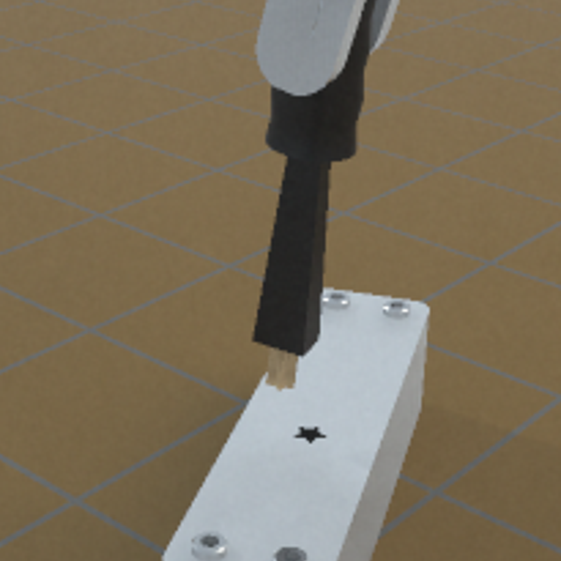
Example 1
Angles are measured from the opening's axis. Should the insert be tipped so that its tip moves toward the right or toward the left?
Its tip should move toward the right.

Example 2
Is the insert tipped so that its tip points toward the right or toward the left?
Its tip points toward the left.

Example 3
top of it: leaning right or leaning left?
right

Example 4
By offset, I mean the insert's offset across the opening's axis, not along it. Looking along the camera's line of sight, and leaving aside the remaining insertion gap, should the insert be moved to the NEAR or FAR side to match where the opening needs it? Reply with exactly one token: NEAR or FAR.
NEAR

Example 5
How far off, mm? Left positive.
5 mm
